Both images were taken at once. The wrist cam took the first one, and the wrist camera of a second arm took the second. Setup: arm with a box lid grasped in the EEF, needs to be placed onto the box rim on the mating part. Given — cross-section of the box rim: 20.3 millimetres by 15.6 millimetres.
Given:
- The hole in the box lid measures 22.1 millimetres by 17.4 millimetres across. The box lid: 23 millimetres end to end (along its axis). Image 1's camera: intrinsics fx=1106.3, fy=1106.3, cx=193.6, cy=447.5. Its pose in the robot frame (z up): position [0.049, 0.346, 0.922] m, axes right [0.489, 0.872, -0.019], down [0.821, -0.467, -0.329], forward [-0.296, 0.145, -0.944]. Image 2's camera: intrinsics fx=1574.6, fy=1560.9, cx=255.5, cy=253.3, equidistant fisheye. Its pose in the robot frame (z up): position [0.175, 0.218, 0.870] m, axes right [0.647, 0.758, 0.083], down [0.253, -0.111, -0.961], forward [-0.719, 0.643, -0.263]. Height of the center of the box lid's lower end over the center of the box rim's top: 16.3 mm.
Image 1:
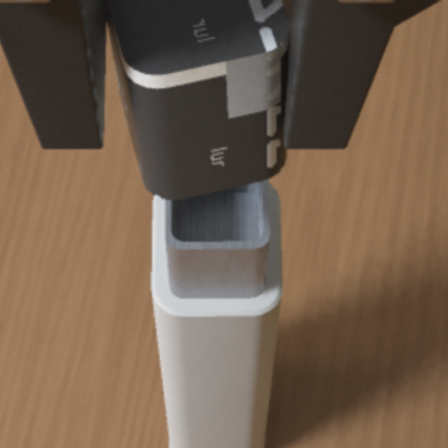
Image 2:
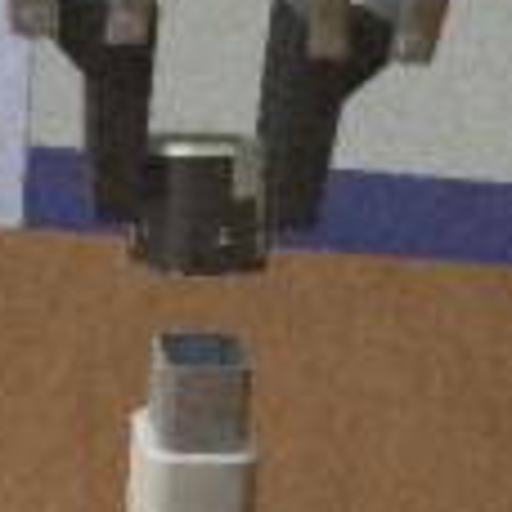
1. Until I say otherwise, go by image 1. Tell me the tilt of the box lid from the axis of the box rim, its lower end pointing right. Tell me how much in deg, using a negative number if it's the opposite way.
2
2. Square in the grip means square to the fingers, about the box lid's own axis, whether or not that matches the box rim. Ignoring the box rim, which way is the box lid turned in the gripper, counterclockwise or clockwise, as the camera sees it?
It's turned counterclockwise in the gripper.
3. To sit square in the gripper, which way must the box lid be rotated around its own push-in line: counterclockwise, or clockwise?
It must be rotated clockwise, by 13 degrees.
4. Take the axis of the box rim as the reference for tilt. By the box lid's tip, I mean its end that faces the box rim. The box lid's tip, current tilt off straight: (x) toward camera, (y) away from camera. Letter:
x
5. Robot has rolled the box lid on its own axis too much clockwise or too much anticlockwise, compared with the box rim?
anticlockwise
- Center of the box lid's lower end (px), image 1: (201, 122)
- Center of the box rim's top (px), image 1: (216, 189)
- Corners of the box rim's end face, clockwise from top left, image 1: (165, 132), (267, 131), (270, 248), (164, 249)
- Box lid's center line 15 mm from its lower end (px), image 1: (194, 39)
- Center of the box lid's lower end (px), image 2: (196, 263)
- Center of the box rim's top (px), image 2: (202, 350)
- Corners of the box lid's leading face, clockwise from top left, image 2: (121, 255), (220, 250), (276, 271), (170, 278)
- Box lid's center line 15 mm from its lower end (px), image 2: (197, 180)
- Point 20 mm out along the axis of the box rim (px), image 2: (210, 244)
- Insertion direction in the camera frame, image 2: [-0.08, 0.96, 0.26]
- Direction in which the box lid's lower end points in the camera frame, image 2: [-0.02, 0.99, 0.17]
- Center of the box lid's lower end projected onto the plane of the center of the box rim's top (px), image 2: (190, 349)
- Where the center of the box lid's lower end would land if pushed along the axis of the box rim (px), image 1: (202, 188)
